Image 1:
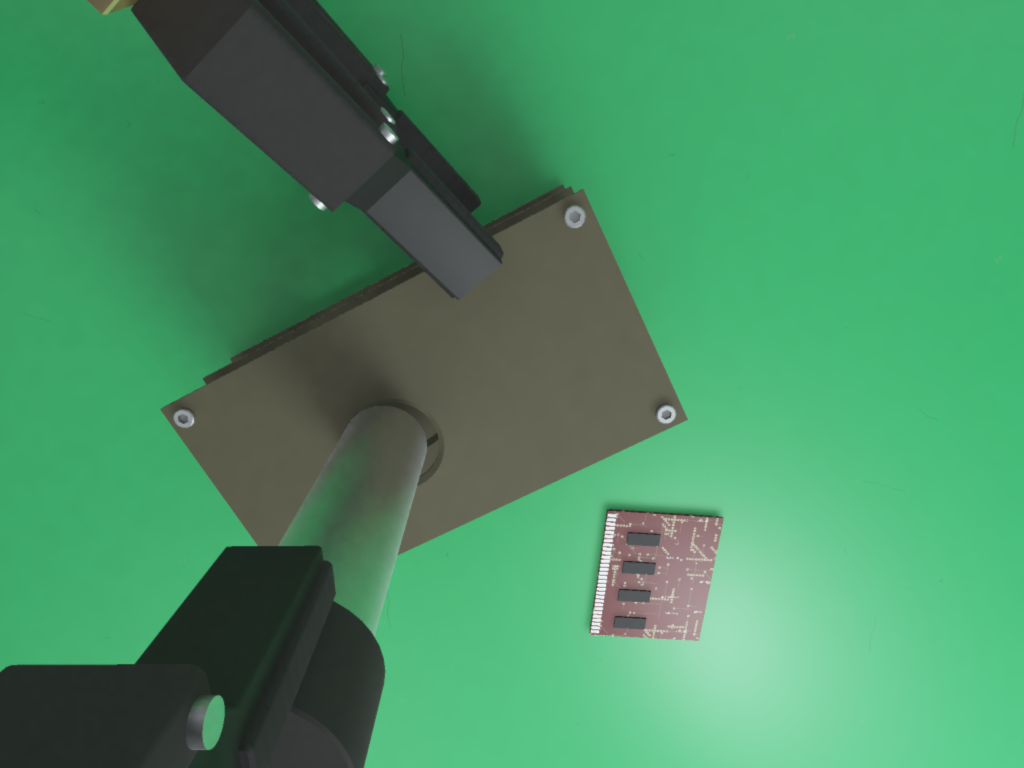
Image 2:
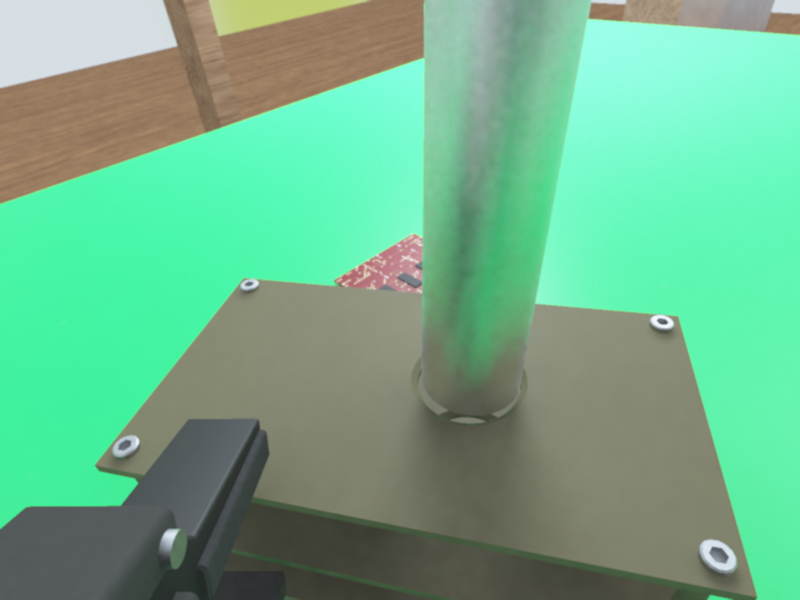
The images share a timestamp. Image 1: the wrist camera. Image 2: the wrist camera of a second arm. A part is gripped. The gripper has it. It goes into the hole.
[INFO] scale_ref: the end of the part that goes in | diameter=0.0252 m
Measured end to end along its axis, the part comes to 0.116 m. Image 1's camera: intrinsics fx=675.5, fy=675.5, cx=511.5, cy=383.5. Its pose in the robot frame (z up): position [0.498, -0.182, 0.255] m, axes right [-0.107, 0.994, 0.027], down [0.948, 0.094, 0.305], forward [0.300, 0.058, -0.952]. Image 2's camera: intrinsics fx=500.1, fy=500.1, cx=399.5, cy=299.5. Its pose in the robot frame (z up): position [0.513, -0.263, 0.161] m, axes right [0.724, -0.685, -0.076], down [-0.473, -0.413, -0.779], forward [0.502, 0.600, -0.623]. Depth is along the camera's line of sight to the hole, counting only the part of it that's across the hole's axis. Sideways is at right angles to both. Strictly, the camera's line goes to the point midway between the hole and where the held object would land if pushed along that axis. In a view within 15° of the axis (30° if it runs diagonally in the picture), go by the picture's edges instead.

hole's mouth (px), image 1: (394, 445)
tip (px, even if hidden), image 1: (386, 441)
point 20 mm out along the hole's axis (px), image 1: (384, 473)
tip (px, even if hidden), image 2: (469, 382)
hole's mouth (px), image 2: (468, 378)
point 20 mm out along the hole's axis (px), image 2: (469, 322)
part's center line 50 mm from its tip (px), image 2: (486, 208)
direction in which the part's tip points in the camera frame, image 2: [0.02, 0.79, 0.61]
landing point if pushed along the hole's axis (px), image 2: (469, 387)
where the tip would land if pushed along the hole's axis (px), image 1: (387, 438)
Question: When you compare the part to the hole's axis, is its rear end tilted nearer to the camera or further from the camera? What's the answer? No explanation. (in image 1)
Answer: further
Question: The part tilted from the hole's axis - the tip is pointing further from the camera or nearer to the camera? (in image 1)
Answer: nearer
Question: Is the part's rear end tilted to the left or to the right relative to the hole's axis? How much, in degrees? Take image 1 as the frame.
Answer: left, 0.8 degrees
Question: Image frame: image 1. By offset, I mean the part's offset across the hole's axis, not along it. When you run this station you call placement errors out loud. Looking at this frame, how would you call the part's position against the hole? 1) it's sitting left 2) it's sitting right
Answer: 1
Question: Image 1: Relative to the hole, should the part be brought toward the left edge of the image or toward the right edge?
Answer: It should be brought toward the right edge.
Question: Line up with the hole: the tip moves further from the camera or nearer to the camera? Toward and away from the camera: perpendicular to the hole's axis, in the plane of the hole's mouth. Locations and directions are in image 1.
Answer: further
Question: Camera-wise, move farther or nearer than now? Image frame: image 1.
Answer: Farther
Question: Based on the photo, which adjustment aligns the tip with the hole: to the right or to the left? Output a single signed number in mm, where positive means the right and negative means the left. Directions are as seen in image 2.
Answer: 0
